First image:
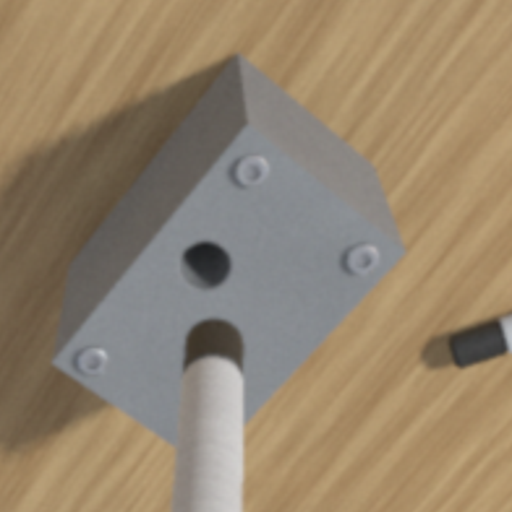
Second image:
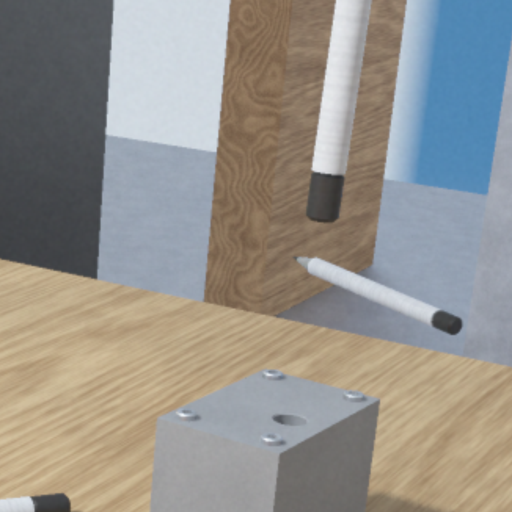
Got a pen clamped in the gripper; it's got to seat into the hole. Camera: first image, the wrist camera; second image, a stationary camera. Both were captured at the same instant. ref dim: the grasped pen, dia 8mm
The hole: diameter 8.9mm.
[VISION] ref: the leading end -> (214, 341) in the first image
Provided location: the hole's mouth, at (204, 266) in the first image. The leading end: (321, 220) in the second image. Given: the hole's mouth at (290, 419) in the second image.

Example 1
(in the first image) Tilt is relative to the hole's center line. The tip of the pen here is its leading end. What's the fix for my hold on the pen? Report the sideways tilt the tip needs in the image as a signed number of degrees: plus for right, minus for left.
-3°
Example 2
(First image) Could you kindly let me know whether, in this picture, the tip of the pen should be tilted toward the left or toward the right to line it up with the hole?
The tip should be tilted toward the left.
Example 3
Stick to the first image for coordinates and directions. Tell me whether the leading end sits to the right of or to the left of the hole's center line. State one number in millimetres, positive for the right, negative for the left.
1.0
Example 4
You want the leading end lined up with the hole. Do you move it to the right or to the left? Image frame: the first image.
Left
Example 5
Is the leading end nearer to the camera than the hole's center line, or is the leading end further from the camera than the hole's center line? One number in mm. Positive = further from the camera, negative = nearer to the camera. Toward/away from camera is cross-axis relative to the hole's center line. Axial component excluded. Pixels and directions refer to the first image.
-11.8
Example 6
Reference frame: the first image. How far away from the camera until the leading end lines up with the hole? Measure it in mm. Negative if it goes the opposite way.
11.8
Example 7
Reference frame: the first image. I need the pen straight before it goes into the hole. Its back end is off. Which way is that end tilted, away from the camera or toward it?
Away from the camera.
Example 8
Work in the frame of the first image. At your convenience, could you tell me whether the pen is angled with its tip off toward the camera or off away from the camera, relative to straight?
Toward
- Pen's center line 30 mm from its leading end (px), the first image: (208, 460)
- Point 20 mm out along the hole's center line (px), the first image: (206, 313)
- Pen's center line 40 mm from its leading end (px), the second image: (346, 50)
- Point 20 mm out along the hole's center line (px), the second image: (298, 346)
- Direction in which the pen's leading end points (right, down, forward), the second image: [-0.09, 0.94, 0.33]
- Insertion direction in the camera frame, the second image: [-0.05, 0.92, 0.38]
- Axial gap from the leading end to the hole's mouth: 56.0 mm
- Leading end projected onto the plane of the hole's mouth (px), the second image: (296, 435)
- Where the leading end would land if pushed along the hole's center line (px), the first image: (207, 201)
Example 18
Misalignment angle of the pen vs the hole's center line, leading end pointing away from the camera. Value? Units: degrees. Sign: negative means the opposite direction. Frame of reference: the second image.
-4
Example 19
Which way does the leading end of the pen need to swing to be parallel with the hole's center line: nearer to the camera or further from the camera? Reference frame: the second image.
Further
